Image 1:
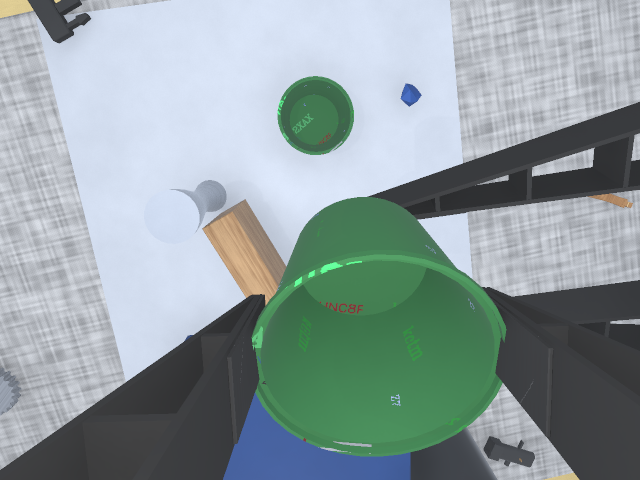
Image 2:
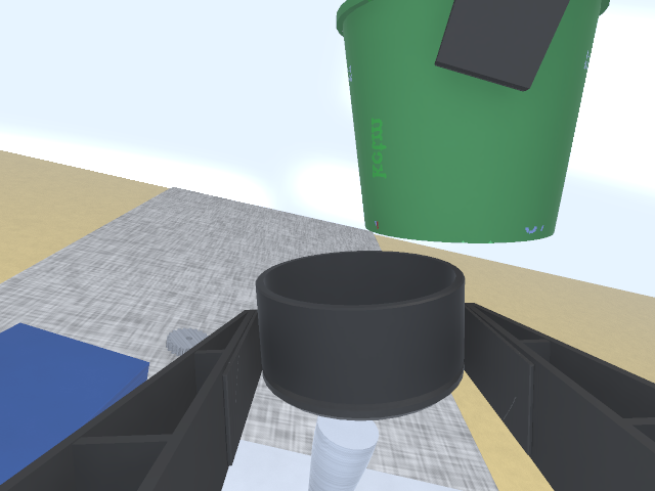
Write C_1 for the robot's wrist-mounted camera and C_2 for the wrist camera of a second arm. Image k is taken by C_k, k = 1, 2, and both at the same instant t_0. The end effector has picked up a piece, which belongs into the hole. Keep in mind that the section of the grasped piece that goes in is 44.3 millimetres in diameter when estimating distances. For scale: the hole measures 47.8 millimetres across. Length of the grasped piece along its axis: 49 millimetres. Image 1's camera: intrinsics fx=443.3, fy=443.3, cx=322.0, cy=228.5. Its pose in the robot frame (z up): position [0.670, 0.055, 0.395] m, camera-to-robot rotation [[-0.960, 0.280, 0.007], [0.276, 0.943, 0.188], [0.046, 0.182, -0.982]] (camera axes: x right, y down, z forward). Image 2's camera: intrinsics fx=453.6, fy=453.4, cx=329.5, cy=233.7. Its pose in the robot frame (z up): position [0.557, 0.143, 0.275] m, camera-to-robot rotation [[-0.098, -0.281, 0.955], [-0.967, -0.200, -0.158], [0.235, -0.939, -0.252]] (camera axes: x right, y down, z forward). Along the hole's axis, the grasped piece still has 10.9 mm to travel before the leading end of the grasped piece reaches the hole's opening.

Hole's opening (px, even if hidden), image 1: (366, 300)
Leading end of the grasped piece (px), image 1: (361, 260)
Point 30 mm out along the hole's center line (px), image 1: (376, 358)
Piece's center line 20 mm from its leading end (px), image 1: (366, 294)
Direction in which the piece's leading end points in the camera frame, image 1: [0.01, -0.43, 0.90]
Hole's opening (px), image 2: (358, 273)
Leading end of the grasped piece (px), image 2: (454, 226)
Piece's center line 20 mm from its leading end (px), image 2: (457, 144)
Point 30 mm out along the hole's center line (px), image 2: (354, 153)
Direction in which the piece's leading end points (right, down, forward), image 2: [0.01, 0.99, 0.16]
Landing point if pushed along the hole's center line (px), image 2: (454, 269)
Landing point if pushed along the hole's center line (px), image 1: (358, 244)

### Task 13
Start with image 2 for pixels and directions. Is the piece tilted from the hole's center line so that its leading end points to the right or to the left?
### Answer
Left

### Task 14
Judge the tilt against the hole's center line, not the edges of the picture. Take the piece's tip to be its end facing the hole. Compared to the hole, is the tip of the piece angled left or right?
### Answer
Left.

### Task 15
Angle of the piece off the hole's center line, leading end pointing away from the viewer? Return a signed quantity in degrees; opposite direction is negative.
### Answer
-2

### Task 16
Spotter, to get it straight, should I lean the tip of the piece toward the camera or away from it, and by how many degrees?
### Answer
Away from the camera, 2°
